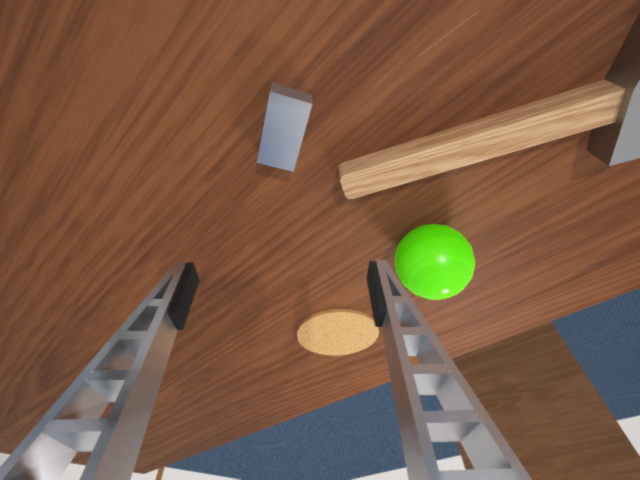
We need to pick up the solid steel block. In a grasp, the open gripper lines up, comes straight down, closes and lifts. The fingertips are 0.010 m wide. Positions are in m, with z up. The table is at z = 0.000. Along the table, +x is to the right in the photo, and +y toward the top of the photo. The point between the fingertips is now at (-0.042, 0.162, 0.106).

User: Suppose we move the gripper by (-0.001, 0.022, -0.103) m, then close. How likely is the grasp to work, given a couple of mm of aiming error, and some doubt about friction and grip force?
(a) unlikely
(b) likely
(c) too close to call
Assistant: b

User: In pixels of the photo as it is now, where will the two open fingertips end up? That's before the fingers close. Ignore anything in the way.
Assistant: (232, 107) and (343, 108)

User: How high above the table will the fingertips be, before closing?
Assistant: 0.003 m
